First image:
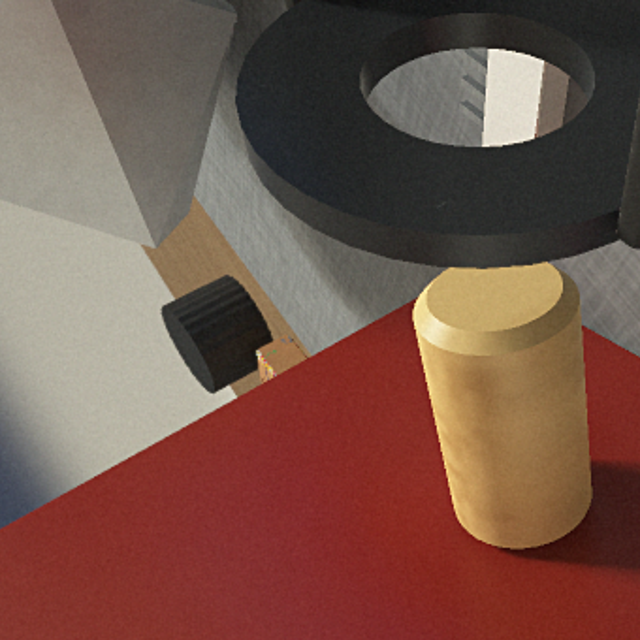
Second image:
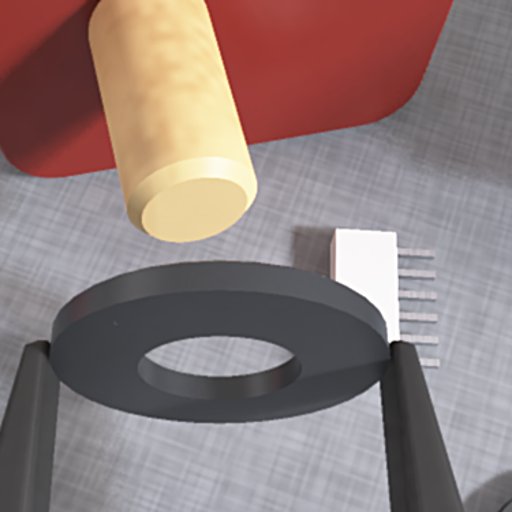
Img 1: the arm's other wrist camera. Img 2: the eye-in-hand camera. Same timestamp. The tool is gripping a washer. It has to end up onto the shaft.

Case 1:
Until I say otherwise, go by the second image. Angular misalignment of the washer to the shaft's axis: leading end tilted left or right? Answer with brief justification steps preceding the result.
Leading end at (219, 345)
10 mm back along its center line: (219, 408)
If it were straight, that would be at (235, 407)
The difference has a component of 15.1 px left
At about 6.88 px/mm, that's 15.1 / 6.88 = 2.2 mm
Its rear end leans asin(2.2 / 10) = 13° that way, so its leading end points right
=> right
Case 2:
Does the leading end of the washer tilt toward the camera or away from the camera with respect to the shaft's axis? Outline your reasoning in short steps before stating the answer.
Leading end at (219, 345)
10 mm back along its center line: (219, 408)
If it were straight, that would be at (235, 407)
The difference has a component of 1.0 px toward the camera
At about 2.05 px/mm, that's 1.0 / 2.05 = 0.5 mm
Its rear end leans asin(0.5 / 10) = 3° that way, so its leading end points away from the camera
=> away
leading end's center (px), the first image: (477, 110)
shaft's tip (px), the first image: (494, 290)
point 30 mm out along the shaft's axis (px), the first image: (460, 44)
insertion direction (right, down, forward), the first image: [0.13, 0.72, 0.68]
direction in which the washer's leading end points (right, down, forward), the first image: [0.00, 0.59, 0.81]
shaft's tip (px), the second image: (195, 211)
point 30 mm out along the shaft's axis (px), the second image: (238, 384)
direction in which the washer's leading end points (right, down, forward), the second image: [0.00, -0.94, 0.33]
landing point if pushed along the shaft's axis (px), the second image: (187, 213)
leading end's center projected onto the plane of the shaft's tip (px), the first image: (501, 293)
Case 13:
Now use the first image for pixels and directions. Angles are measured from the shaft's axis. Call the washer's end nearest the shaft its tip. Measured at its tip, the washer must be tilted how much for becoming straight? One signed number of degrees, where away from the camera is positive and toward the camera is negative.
-11°
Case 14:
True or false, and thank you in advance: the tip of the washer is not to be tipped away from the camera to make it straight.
True
